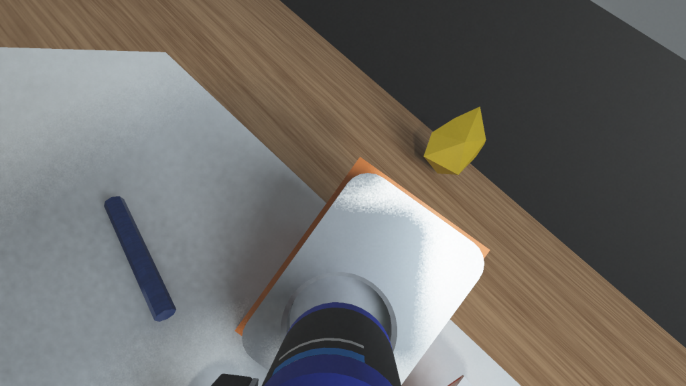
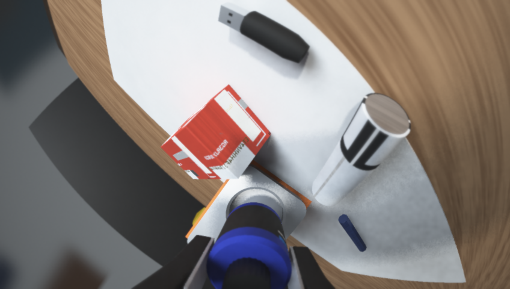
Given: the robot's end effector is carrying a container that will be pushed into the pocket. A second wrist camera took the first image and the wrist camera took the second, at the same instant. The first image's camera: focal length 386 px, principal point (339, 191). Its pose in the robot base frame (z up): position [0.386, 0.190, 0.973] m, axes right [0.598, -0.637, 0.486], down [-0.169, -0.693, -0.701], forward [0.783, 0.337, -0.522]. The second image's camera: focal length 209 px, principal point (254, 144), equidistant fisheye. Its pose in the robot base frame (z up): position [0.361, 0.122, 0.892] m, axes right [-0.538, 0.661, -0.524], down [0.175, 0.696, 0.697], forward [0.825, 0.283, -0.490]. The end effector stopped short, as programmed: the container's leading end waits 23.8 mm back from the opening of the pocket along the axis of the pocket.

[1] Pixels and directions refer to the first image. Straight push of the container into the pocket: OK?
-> Yes. It's lined up and straight, so push it straight in.
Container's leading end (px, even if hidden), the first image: (337, 355)
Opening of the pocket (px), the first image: (338, 330)
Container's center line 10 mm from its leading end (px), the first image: (335, 369)
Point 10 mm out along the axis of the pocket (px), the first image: (337, 339)
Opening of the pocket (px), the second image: (255, 216)
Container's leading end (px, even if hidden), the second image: (253, 227)
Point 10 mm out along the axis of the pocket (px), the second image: (255, 220)
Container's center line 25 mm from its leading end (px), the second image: (251, 245)
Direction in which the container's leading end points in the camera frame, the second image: [0.04, 0.00, 1.00]
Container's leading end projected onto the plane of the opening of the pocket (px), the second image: (255, 216)
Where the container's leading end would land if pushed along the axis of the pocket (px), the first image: (339, 330)
